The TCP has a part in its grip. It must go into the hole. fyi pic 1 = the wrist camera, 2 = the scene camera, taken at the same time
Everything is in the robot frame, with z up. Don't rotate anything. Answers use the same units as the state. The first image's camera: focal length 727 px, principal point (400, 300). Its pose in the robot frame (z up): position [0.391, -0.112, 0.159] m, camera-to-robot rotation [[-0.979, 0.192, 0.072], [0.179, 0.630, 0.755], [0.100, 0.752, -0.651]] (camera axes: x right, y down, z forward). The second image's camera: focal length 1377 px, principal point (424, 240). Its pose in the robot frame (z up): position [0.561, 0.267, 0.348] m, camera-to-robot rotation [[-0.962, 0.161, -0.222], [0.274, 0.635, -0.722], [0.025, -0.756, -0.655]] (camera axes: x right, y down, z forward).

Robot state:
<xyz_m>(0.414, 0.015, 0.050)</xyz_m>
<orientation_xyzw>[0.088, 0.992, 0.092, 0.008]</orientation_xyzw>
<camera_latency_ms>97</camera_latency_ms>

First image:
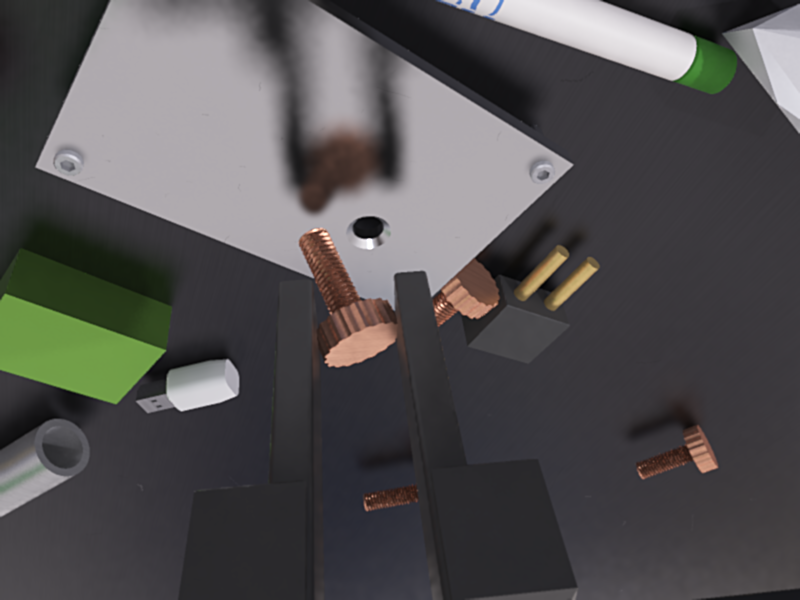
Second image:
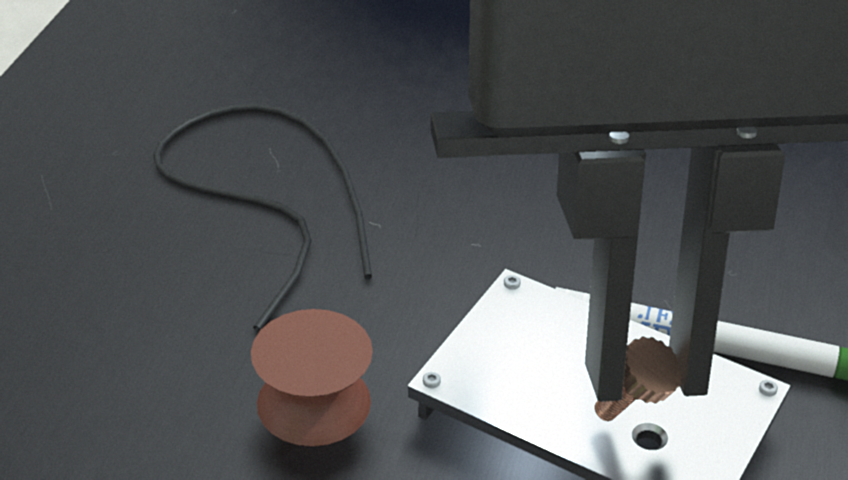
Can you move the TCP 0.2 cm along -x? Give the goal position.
(0.412, 0.015, 0.050)
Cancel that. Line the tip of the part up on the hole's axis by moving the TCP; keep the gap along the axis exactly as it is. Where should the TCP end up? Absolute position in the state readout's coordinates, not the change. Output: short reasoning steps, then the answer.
Now at (0.414, 0.015, 0.050)
Move by (-0.013, 0.008, 0.000)
x: 0.414 - 0.013 = 0.401
y: 0.015 + 0.008 = 0.023
z: 0.050 + 0.000 = 0.050
So: (0.401, 0.023, 0.050)
